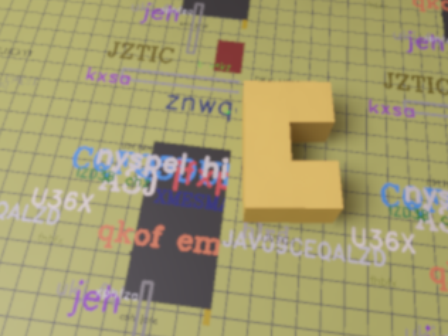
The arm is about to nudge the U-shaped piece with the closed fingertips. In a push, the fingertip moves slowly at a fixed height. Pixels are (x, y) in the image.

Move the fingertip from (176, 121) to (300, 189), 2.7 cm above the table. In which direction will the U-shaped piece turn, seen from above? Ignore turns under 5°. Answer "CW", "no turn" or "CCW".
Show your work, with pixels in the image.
In the image, it goes mostly right.
The center of mass is at (283, 150). Projected to the push's height, it's at (285, 144).
The push's line passes below the center of mass.
Pushing right, below the center of mass, turns it counterclockwise.
Answer: CCW
